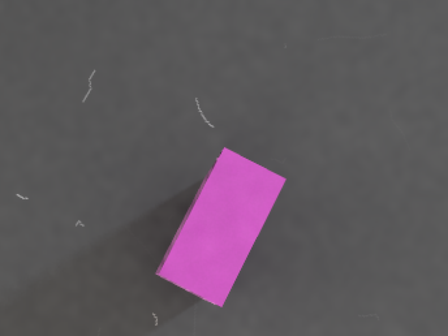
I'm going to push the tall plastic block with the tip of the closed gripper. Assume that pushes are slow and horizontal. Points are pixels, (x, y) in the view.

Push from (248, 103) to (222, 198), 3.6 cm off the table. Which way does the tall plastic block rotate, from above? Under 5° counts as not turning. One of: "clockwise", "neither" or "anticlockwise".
neither
